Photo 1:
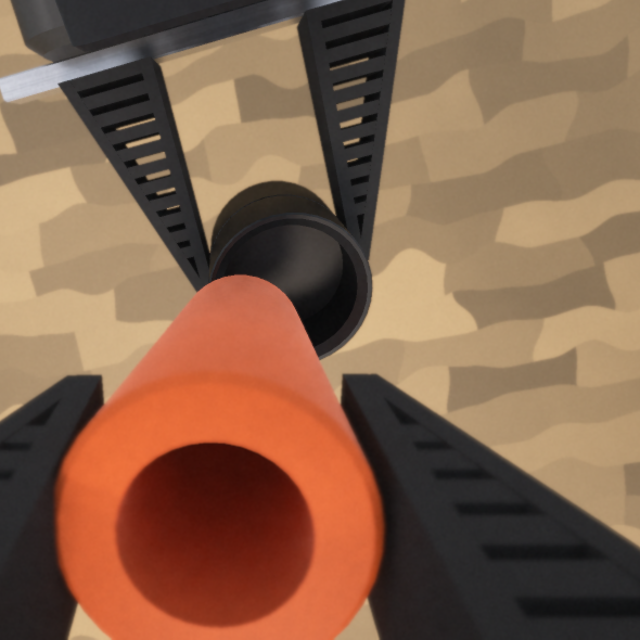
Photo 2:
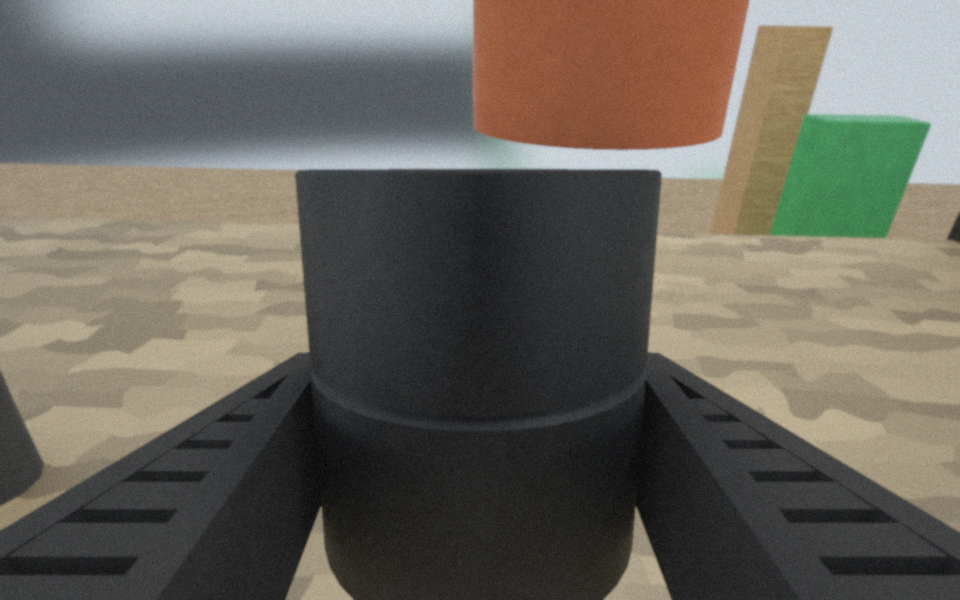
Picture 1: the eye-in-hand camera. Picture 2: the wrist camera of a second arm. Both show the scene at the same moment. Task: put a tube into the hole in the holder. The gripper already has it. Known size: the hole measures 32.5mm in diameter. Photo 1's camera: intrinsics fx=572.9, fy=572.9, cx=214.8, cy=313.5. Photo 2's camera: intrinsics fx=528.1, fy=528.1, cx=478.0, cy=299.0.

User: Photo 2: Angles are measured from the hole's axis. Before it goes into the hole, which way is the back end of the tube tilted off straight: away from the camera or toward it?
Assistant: The back end is tilted 14° toward the camera.

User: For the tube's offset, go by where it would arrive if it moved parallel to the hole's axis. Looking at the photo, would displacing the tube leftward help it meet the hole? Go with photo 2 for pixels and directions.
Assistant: Yes

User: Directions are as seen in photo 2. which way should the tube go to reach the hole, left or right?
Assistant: left

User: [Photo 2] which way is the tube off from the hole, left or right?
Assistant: right

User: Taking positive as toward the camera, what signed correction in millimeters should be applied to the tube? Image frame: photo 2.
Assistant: +6.6 mm
